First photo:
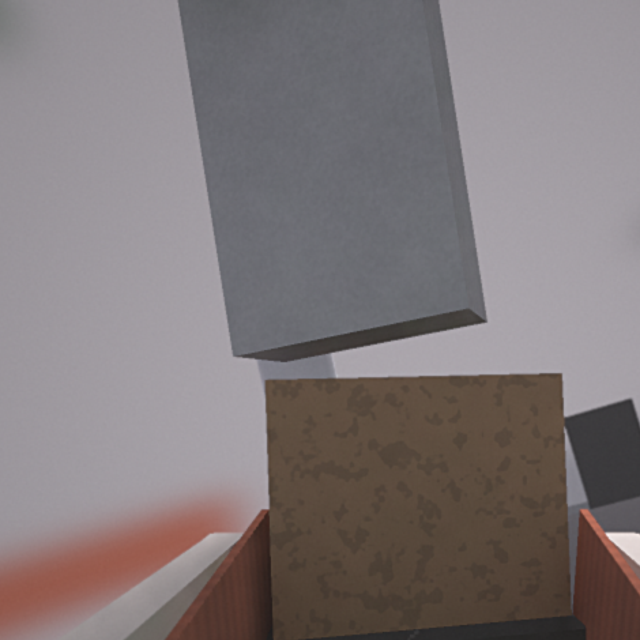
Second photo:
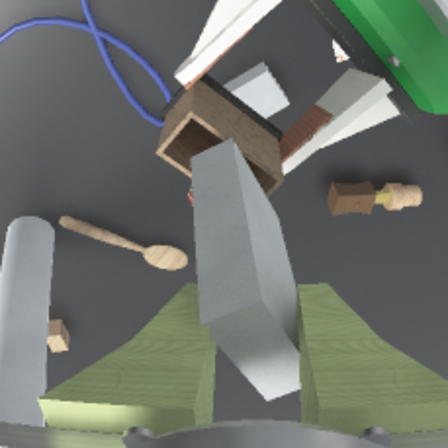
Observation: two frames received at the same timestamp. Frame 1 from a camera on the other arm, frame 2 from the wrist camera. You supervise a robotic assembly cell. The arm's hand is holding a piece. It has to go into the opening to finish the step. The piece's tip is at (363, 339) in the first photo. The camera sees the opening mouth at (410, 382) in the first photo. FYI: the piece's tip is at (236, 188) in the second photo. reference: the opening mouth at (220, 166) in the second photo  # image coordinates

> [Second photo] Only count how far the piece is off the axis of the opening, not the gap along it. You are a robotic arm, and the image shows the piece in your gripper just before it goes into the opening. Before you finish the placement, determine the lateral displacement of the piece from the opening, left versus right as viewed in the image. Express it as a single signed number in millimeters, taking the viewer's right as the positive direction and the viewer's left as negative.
+4.9 mm

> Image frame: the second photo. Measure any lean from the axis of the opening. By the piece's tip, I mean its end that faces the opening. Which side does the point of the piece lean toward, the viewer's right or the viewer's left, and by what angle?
The viewer's left, 5°

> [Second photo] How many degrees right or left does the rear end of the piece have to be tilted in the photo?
5° left.

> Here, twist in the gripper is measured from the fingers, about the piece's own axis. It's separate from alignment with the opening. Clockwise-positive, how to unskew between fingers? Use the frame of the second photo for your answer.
+25°

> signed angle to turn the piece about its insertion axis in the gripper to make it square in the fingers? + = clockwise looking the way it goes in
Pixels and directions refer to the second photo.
+25°

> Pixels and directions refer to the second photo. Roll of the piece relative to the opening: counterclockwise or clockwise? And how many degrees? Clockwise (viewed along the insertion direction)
clockwise, 24 degrees

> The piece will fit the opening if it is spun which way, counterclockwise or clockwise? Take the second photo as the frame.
counterclockwise

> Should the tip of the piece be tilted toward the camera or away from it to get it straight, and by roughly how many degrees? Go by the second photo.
Away from the camera, 4°

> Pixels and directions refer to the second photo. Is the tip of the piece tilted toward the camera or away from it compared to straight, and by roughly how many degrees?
Toward the camera, 4°

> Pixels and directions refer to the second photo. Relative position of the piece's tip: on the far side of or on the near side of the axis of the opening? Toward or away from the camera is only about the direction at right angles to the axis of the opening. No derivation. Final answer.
far side

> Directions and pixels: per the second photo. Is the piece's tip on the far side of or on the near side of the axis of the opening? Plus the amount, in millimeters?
far side, 4.1 mm

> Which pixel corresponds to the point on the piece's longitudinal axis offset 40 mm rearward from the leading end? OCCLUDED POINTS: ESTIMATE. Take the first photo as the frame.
(319, 50)

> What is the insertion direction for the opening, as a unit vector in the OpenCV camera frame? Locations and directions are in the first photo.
[0.04, 1.00, -0.01]

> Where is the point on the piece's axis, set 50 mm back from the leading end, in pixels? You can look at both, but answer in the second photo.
(256, 308)

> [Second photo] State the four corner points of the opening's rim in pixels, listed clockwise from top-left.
(191, 117), (278, 181), (247, 212), (162, 152)

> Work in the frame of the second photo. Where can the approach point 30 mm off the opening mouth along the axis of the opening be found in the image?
(218, 220)

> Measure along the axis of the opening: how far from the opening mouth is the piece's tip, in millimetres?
6.1 mm

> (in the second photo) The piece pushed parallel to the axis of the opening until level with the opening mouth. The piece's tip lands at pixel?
(236, 178)

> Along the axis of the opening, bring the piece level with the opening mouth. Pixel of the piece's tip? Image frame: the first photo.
(365, 383)
